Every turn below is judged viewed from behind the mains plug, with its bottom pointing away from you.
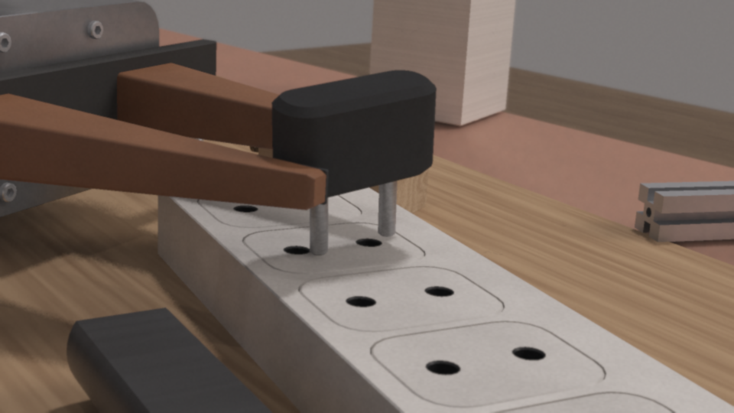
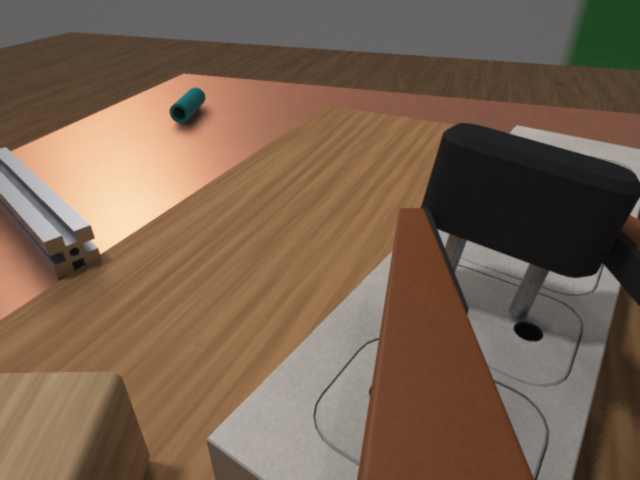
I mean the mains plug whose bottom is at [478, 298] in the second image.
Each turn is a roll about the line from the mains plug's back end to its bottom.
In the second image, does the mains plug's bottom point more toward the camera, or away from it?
away
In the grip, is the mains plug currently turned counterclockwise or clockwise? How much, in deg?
28 degrees clockwise
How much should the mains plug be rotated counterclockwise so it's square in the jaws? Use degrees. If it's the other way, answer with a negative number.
+28
